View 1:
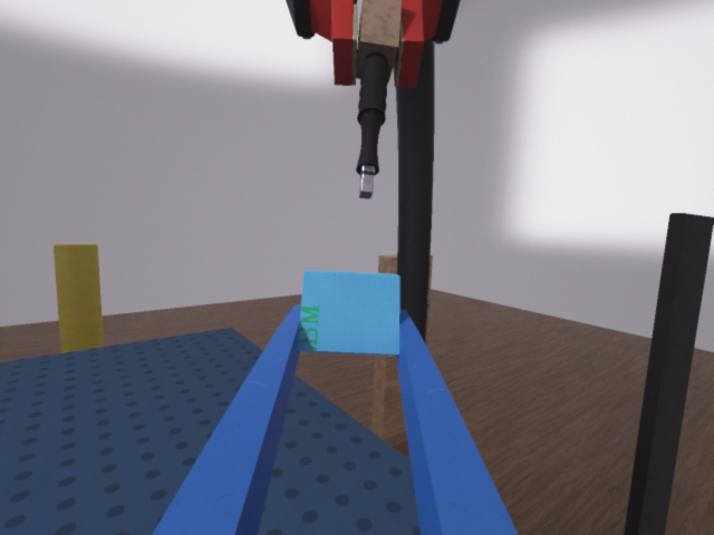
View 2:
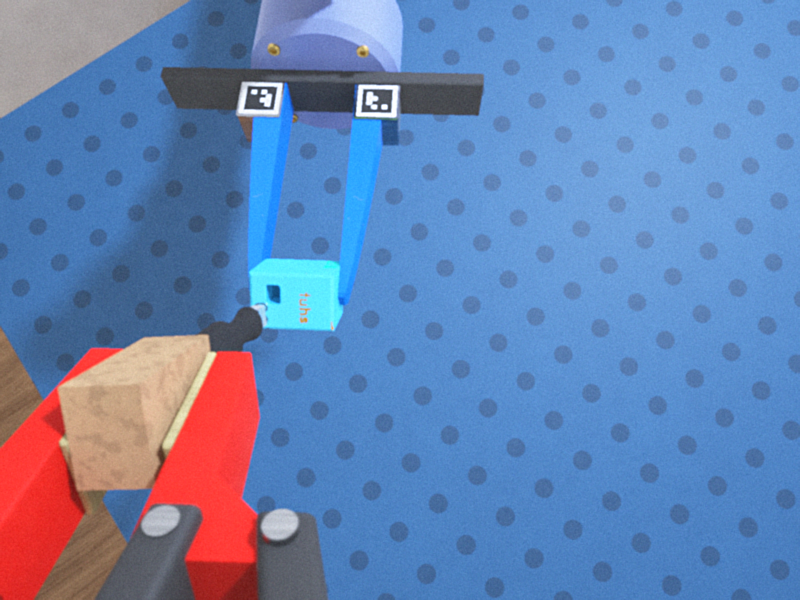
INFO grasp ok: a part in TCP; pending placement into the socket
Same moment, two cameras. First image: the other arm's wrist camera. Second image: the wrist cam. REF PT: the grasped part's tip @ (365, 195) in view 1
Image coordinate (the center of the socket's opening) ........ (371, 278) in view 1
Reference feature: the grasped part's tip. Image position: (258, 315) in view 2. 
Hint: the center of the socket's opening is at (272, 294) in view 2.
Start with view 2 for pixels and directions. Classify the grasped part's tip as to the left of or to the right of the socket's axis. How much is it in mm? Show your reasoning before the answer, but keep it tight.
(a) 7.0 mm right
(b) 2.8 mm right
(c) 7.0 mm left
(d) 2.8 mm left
Tip at (258, 315), socket at (272, 294)
Gap along the axis ≈ 26.8 mm
Pushed straight in, it lands at (281, 291)
Its miss has a component of 8.6 px to the right
Scale that way ≈ 3.06 px/mm
Offset = 8.6 / 3.06 = 2.8 mm
Answer: b
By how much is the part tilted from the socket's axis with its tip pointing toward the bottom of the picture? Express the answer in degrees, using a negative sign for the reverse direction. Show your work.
Tip at (258, 315)
50 mm back along its center line: (180, 379)
If it were straight, that would be at (189, 389)
The difference has a component of 10.4 px toward the top of the picture
At about 4.78 px/mm, that's 10.4 / 4.78 = 2.2 mm
Its tail end leans asin(2.2 / 50) = 3° that way, so its tip points toward the bottom of the picture
Answer: +3
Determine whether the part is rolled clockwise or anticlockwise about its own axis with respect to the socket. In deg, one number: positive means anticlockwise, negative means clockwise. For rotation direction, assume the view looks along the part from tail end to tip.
+5
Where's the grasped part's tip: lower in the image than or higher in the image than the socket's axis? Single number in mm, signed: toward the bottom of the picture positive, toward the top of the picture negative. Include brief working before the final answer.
Tip at (258, 315), socket at (272, 294)
Gap along the axis ≈ 26.8 mm
Pushed straight in, it lands at (281, 291)
Its miss has a component of 3.5 px toward the top of the picture
Scale that way ≈ 3.0 px/mm
Offset = 3.5 / 3.0 = 1.2 mm
Answer: -1.2
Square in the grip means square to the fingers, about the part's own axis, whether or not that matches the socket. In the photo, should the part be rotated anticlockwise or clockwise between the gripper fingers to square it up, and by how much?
It should be rotated 5° clockwise between the fingers.
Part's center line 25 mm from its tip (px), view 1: (370, 125)
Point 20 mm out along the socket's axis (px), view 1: (373, 216)
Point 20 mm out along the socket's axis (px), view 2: (255, 312)
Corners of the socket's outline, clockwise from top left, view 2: (265, 284), (279, 285), (280, 304), (266, 304)
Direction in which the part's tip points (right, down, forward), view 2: [0.07, -0.21, 0.98]
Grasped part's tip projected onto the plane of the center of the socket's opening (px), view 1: (362, 276)
